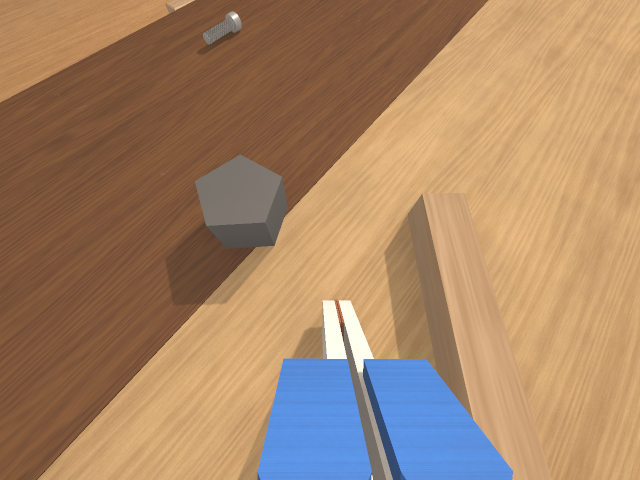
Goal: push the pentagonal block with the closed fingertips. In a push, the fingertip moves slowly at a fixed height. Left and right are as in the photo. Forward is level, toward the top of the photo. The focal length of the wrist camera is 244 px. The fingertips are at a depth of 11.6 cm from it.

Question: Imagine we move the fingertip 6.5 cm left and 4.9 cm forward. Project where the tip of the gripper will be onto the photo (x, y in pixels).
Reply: (215, 223)

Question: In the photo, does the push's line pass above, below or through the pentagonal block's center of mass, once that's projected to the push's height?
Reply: Below it

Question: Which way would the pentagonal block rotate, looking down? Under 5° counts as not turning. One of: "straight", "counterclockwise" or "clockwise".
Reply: clockwise
